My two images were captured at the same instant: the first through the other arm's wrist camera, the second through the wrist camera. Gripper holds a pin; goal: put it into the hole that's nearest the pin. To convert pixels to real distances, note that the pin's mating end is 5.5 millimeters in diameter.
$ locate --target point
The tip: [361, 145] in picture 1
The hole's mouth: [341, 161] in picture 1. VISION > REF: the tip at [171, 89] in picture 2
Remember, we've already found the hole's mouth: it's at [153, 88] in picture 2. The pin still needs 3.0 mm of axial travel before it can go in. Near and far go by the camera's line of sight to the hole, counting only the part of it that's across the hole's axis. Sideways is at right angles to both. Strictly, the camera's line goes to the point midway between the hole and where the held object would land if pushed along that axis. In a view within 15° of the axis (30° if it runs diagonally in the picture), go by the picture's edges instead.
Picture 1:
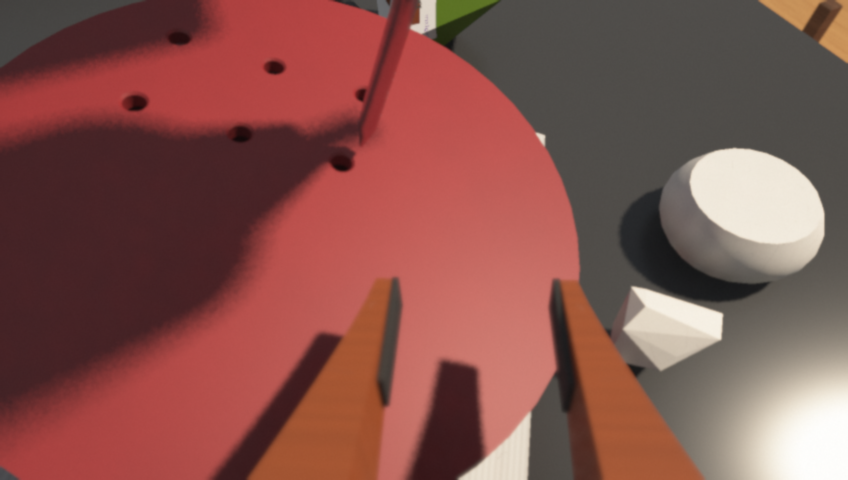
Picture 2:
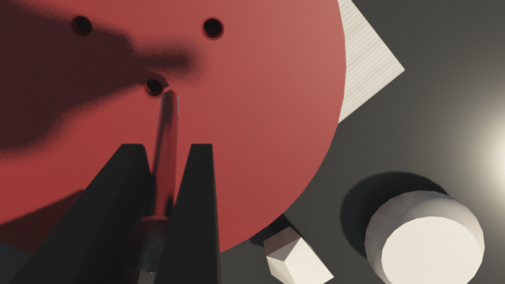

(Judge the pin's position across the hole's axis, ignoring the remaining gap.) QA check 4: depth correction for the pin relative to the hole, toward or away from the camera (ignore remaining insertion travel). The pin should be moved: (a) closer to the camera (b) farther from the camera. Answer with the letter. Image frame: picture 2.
b
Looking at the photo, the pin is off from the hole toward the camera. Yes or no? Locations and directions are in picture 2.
Yes
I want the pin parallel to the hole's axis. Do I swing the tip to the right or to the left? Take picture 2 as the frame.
right
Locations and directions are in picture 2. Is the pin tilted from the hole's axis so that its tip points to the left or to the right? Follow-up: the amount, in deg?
4 degrees left
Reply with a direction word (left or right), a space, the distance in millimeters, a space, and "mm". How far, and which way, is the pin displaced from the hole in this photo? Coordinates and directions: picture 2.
right 5.5 mm
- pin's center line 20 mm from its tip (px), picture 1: [377, 91]
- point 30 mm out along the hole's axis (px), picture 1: [355, 80]
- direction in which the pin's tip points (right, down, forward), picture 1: [-0.30, 0.54, 0.78]
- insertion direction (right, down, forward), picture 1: [-0.24, 0.51, 0.83]
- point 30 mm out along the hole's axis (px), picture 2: [135, 129]
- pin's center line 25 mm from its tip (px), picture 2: [168, 122]
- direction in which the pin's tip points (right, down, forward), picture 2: [-0.14, -0.48, 0.86]
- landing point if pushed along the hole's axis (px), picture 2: [172, 86]
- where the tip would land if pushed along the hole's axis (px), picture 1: [359, 152]
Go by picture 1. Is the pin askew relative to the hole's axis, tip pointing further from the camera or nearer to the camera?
nearer
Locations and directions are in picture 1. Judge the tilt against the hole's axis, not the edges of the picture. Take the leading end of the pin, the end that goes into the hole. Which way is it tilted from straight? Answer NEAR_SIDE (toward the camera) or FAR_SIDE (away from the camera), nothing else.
NEAR_SIDE
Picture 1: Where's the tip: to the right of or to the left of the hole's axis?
right
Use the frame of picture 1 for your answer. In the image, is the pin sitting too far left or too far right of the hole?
Right
